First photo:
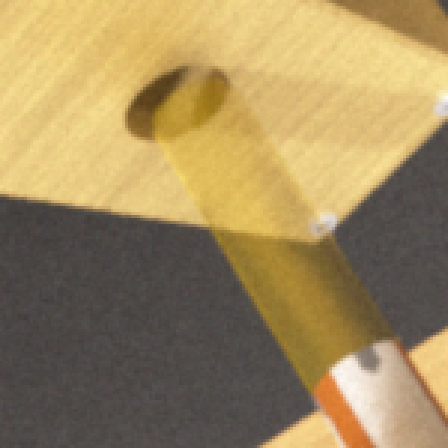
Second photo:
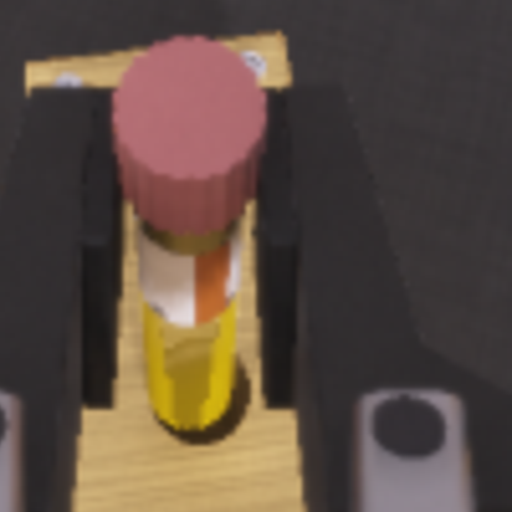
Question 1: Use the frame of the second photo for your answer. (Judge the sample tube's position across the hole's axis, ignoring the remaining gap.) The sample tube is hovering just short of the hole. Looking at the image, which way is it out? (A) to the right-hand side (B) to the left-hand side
B

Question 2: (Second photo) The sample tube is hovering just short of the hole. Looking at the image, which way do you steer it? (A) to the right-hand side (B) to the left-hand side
A
